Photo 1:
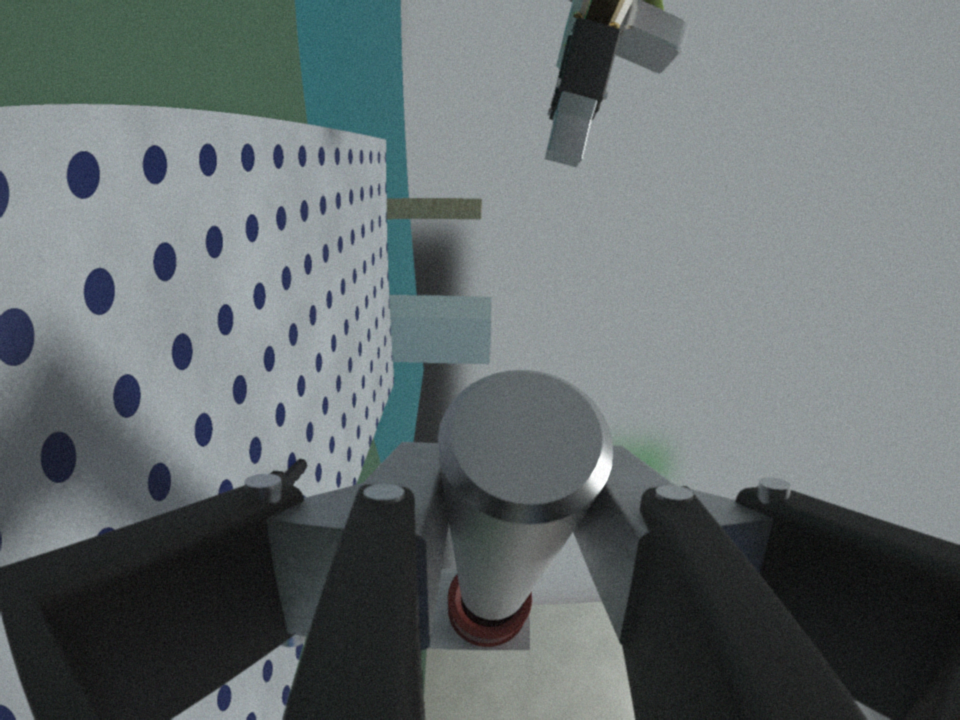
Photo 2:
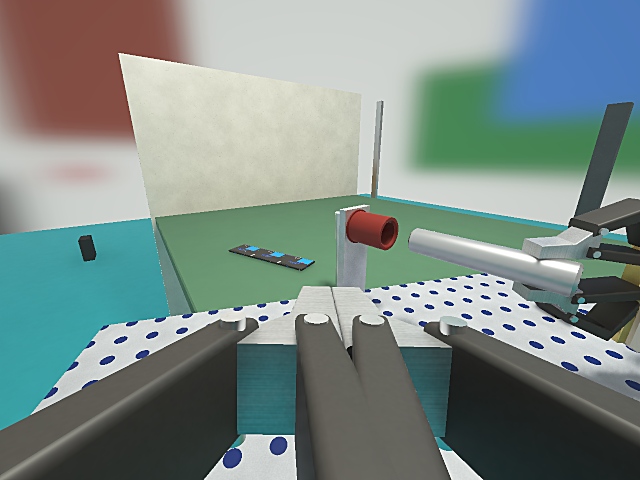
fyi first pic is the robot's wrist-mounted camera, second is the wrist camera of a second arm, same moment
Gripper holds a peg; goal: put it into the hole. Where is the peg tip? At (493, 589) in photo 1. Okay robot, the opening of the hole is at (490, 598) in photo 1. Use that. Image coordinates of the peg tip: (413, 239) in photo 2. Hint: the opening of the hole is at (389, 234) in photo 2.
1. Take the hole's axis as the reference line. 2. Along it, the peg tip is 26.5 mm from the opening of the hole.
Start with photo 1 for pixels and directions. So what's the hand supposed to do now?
It's lined up and straight, so push it straight in.
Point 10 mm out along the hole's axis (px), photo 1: (490, 594)
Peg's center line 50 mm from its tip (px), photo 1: (500, 556)
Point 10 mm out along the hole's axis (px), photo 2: (397, 236)
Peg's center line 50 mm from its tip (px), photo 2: (469, 253)
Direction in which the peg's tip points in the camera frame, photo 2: [-0.66, -0.22, 0.72]
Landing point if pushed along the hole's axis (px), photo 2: (389, 233)
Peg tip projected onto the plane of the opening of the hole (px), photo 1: (490, 598)

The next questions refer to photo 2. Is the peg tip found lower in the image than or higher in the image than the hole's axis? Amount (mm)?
Higher, 0.3 mm
